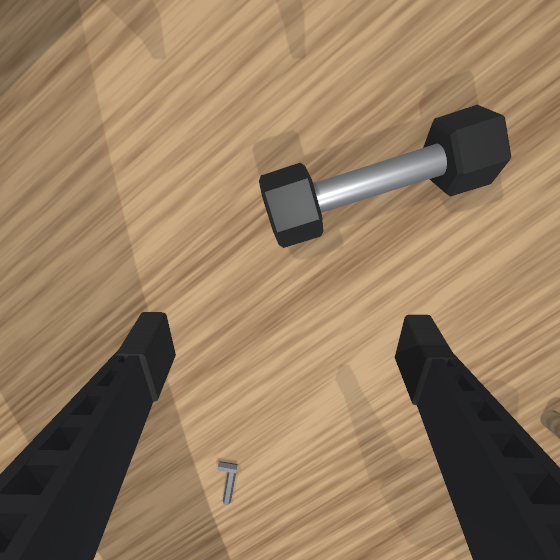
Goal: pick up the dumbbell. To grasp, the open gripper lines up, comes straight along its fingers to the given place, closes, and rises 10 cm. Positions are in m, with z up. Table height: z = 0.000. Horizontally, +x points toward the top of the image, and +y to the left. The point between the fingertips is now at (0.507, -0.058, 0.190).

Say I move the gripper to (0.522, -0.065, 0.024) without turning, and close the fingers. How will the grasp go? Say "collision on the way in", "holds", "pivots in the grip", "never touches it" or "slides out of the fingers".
slides out of the fingers

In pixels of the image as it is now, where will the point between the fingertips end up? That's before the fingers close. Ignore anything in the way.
(294, 243)

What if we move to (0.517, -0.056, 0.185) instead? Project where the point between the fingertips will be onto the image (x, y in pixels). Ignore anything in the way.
(280, 302)

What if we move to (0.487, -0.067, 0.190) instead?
(310, 387)
